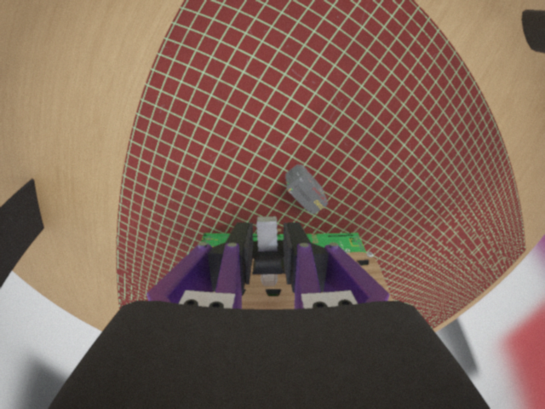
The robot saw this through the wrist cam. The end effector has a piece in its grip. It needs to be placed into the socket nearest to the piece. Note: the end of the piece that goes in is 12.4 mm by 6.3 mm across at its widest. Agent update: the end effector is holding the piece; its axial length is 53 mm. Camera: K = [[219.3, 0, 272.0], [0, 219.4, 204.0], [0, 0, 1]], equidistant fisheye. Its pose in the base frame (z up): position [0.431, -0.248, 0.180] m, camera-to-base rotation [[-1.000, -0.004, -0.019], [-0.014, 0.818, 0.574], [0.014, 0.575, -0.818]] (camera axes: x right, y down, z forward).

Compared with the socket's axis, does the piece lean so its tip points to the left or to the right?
Right

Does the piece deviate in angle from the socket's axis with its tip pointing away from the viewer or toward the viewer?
Toward

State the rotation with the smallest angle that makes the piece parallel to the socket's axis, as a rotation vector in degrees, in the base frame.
[-16, 0, -2]

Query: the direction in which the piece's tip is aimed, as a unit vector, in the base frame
[-0.04, 0.96, 0.28]
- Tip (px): (269, 283)
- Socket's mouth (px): (273, 292)
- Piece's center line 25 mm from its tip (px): (268, 256)
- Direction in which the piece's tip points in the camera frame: [0.03, 0.95, 0.32]
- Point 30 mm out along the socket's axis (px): (274, 269)
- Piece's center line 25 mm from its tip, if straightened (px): (269, 262)
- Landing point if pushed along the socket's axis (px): (269, 291)
